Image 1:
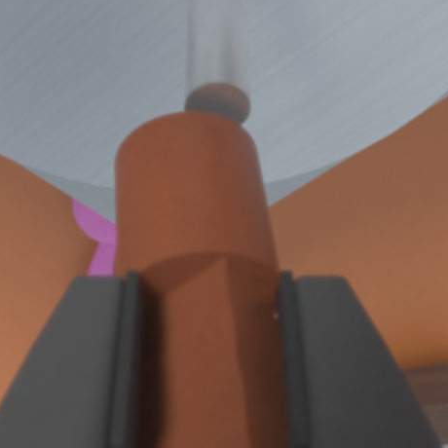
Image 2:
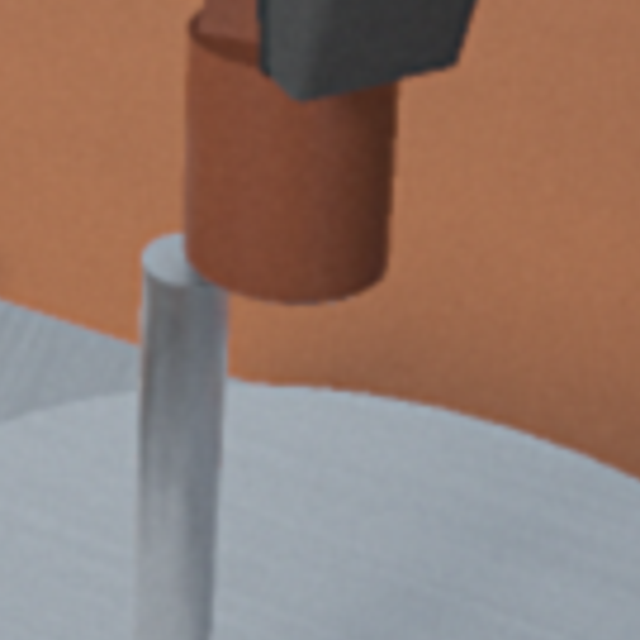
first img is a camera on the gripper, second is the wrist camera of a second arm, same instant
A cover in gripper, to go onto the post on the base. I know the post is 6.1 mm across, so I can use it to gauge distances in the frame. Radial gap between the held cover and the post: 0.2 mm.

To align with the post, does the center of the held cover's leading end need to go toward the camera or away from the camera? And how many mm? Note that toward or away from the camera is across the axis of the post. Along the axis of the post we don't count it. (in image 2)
away, 0.1 mm
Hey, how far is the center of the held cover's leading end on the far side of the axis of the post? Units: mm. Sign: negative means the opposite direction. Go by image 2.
-0.1
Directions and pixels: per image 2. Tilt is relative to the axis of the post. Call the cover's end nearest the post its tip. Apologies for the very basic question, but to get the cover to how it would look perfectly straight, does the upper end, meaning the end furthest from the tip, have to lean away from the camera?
No
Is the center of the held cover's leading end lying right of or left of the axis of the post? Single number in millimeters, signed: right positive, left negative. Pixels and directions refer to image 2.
6.5
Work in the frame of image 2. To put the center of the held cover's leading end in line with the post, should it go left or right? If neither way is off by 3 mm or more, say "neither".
left
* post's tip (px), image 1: (217, 108)
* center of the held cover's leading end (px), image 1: (186, 161)
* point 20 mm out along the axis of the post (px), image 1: (219, 285)
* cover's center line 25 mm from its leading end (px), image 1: (212, 402)
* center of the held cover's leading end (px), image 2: (284, 254)
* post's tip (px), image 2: (187, 259)
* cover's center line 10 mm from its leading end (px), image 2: (290, 117)
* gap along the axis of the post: 1.2 mm
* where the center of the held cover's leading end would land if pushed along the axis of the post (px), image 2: (283, 269)
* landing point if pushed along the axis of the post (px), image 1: (186, 153)
